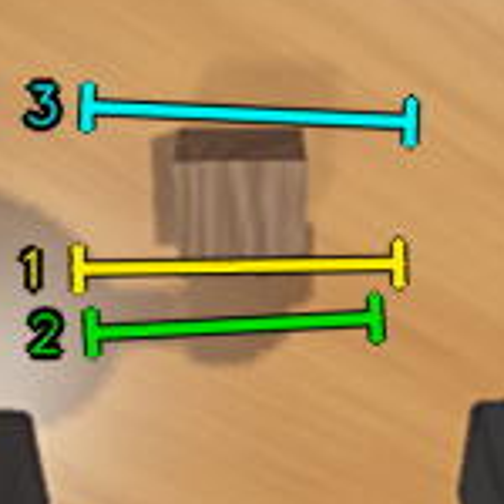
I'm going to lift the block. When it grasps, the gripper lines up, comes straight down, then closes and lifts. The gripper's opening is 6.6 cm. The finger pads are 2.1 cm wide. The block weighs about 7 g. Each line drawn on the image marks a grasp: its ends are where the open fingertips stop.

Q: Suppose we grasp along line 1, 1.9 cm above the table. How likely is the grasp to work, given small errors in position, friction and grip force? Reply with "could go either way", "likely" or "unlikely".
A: unlikely
